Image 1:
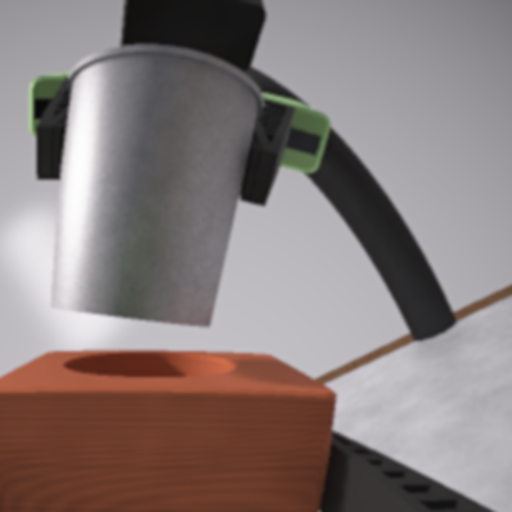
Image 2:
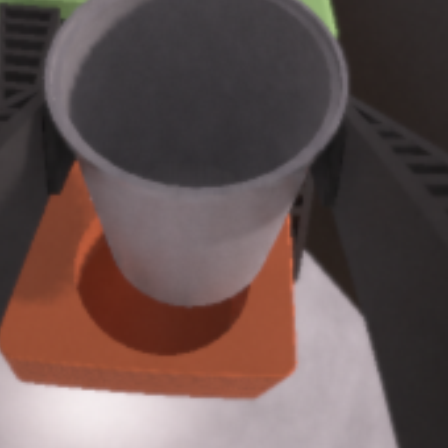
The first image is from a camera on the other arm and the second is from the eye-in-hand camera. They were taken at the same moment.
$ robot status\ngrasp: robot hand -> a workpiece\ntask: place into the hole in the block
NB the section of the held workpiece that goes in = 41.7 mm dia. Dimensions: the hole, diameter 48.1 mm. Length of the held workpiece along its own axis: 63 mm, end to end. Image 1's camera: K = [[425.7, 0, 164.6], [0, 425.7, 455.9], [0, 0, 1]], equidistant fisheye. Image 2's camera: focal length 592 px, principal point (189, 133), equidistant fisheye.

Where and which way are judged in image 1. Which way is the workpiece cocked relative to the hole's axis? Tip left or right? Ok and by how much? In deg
Left, 7.3 degrees
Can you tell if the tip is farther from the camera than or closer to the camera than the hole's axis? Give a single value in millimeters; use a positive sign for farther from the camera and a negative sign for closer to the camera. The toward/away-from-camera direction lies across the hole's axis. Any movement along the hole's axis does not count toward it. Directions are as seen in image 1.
-5.9
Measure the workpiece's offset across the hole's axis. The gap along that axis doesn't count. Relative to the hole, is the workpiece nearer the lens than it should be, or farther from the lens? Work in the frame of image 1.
Nearer
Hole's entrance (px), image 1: (150, 361)
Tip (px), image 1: (130, 314)
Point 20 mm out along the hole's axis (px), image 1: (150, 290)
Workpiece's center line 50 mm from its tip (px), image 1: (158, 134)
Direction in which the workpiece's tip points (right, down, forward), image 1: [-0.14, 0.92, 0.36]
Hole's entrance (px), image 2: (163, 269)
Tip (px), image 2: (189, 229)
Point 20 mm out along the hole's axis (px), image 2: (172, 239)
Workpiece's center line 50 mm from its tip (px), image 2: (195, 109)
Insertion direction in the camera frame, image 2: [-0.15, 0.57, 0.81]
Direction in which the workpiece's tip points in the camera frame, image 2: [-0.02, 0.58, 0.81]
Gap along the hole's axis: 13.5 mm
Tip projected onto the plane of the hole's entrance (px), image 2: (182, 250)
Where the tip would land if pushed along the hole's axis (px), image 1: (130, 365)
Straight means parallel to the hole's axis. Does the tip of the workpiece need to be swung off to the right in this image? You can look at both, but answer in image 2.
No.
